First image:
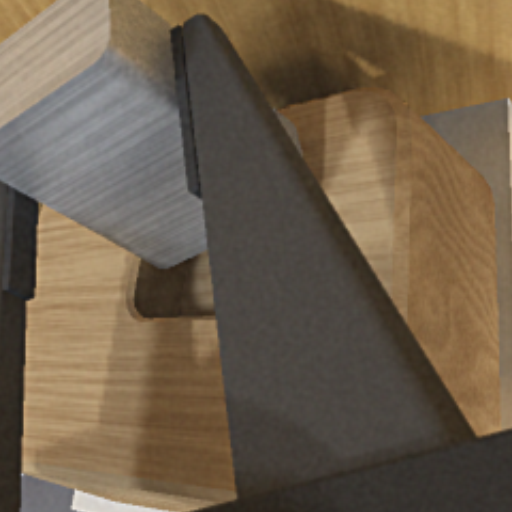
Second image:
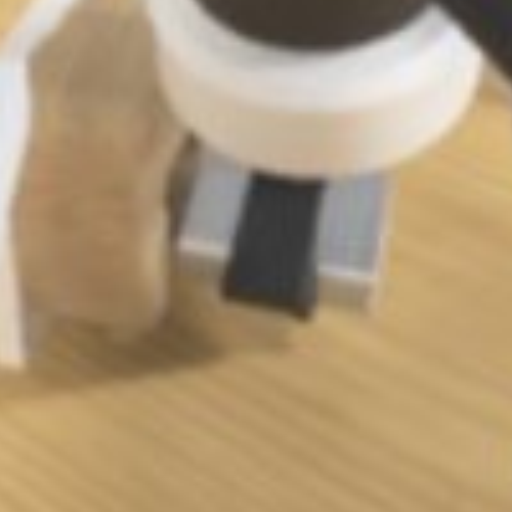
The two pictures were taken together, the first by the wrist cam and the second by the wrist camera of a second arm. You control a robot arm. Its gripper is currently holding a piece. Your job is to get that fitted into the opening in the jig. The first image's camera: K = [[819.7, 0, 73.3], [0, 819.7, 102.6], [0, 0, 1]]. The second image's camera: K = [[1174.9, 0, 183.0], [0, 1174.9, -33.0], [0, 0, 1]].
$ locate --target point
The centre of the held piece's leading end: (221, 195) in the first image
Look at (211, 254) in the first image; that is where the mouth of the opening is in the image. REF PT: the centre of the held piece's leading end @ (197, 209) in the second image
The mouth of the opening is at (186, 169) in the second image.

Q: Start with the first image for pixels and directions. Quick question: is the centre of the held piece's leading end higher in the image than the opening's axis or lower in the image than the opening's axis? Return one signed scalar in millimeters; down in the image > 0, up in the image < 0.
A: -9
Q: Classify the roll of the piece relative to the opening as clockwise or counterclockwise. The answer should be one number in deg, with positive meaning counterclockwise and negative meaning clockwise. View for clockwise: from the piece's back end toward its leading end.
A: 18
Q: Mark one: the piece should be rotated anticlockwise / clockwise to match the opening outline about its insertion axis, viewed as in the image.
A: clockwise
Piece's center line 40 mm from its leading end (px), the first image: (47, 79)
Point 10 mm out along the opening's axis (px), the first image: (172, 231)
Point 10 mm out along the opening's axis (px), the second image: (227, 176)
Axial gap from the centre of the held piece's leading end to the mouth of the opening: 4 mm
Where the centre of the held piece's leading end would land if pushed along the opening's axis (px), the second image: (183, 207)
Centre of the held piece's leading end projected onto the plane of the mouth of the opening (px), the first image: (235, 204)
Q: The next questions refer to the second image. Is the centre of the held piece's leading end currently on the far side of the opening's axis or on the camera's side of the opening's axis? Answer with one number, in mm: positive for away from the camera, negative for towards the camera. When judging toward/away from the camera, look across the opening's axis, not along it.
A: 3
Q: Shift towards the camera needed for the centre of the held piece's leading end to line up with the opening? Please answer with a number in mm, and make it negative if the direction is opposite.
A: 3
